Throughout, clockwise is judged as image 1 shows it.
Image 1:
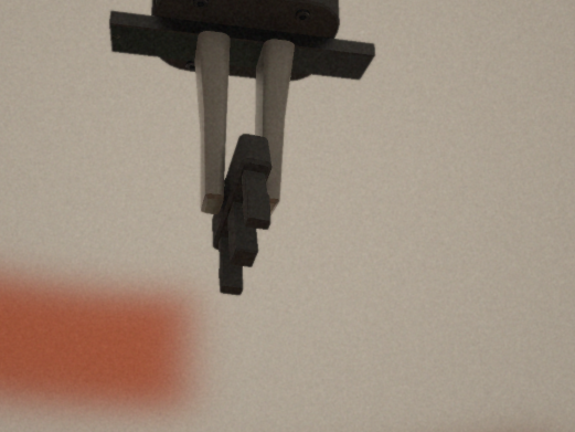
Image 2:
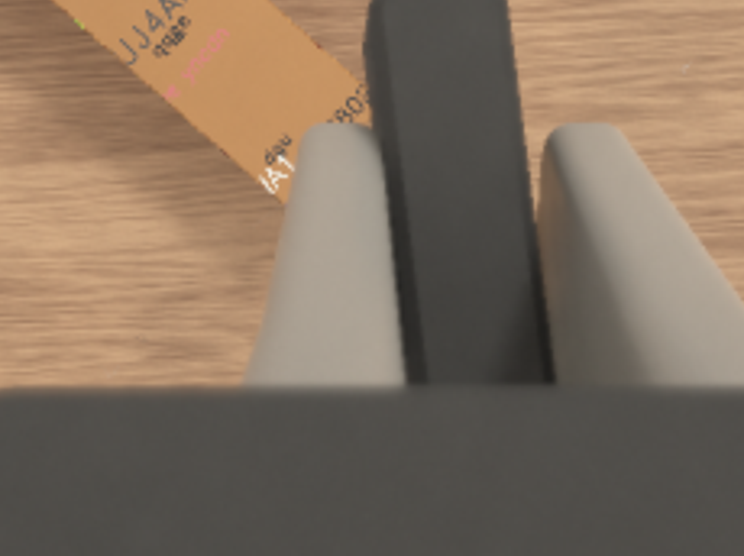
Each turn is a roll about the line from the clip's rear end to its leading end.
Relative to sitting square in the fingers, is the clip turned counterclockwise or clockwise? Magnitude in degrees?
6.9° clockwise
